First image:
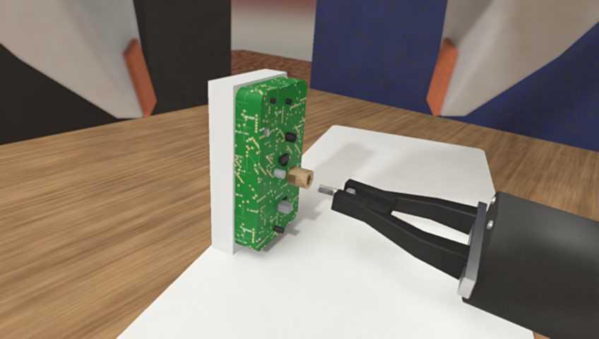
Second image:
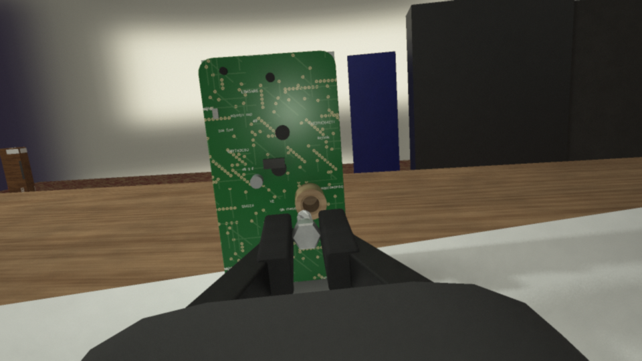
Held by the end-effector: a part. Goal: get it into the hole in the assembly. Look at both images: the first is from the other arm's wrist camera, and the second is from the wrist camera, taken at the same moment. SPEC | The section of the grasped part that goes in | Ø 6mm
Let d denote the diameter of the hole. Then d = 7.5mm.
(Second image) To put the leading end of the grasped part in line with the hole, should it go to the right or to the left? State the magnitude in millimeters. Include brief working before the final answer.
Tip at [304, 216], hole at [311, 204]
Gap along the axis ≈ 9.3 mm
Pushed straight in, it lands at [303, 210]
Its miss has a component of 7.6 px to the left
Scale that way ≈ 2.27 px/mm
Offset = 7.6 / 2.27 = 3.3 mm
Answer: right, 3.3 mm
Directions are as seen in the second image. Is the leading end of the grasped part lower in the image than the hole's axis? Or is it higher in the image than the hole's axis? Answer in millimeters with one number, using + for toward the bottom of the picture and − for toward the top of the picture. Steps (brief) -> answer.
Tip at [304, 216], hole at [311, 204]
Gap along the axis ≈ 9.3 mm
Pushed straight in, it lands at [303, 210]
Its miss has a component of 6.2 px toward the bottom of the picture
Scale that way ≈ 2.2 px/mm
Offset = 6.2 / 2.2 = 2.8 mm
Answer: 2.8
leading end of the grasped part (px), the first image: [319, 188]
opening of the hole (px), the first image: [309, 179]
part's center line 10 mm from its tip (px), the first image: [332, 191]
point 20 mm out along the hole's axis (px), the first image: [335, 186]
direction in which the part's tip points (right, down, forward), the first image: [-0.89, -0.23, 0.39]
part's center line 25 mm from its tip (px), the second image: [306, 236]
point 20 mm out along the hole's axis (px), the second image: [313, 217]
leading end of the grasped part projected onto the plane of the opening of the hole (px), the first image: [307, 184]
